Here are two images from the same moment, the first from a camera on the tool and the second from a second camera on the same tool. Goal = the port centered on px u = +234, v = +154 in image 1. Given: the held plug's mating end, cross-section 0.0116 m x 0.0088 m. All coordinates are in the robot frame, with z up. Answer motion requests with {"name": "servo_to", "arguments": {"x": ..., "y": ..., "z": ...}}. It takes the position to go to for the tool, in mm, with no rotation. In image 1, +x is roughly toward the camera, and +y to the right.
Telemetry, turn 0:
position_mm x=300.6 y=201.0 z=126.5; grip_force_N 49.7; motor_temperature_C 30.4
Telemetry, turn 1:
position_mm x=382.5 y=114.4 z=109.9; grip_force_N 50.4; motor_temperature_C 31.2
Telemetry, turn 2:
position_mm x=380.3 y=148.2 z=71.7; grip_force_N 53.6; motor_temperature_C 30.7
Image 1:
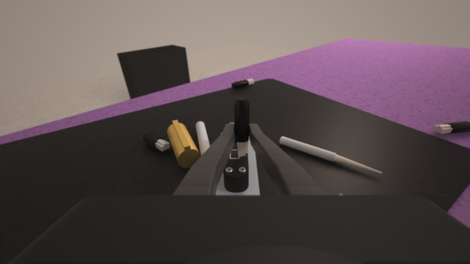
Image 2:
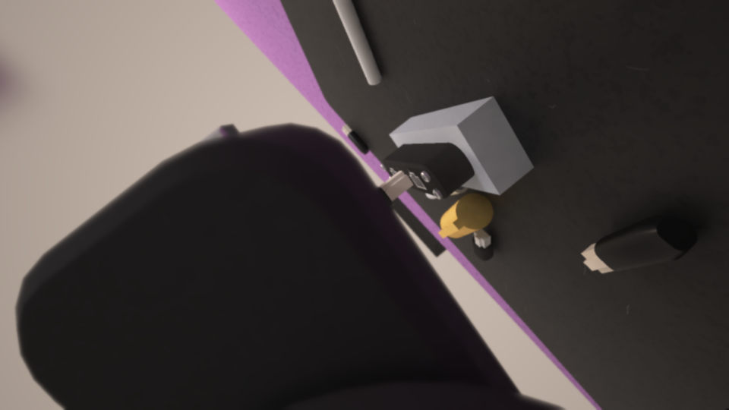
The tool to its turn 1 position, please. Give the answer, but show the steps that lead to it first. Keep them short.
Now at x=380.3 y=148.2 z=71.7
Move by x=2.2 y=-33.8 z=38.2
x: 380.3 + 2.2 = 382.5
y: 148.2 - 33.8 = 114.4
z: 71.7 + 38.2 = 109.9
Final answer: {"name": "servo_to", "arguments": {"x": 382.5, "y": 114.4, "z": 109.9}}
